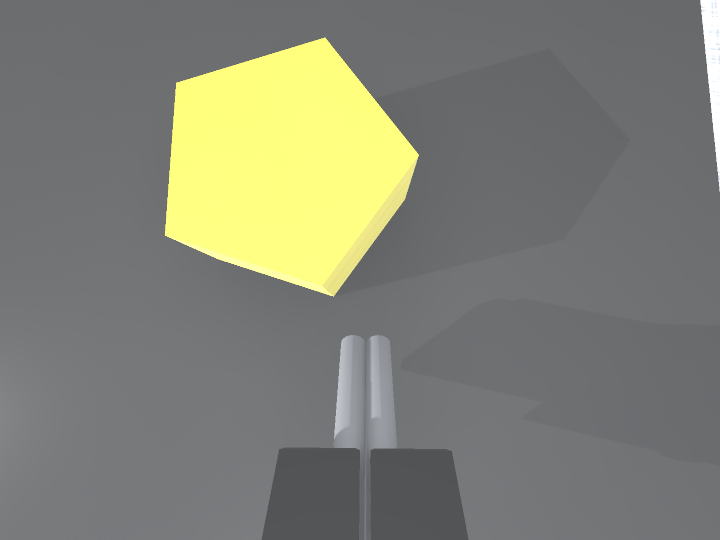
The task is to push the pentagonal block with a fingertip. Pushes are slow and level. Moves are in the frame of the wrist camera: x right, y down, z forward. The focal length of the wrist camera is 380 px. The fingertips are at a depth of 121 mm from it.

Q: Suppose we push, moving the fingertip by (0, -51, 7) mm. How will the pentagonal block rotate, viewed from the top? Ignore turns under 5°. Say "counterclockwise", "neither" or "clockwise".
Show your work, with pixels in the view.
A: The push goes from (365, 357) to (365, 201).
In the view, it goes mostly up.
The center of mass is at (293, 181). Projected to the push's height, it's at (296, 185).
The push's line passes right of the center of mass.
Pushing up, right of the center of mass, turns it counterclockwise.
Answer: counterclockwise

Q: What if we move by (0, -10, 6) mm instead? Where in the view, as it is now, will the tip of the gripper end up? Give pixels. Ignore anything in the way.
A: (365, 324)

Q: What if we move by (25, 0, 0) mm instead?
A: (445, 357)

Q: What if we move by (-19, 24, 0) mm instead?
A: (306, 433)

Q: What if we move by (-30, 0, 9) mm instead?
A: (278, 351)

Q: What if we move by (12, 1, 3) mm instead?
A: (403, 359)

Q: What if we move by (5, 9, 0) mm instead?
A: (382, 386)
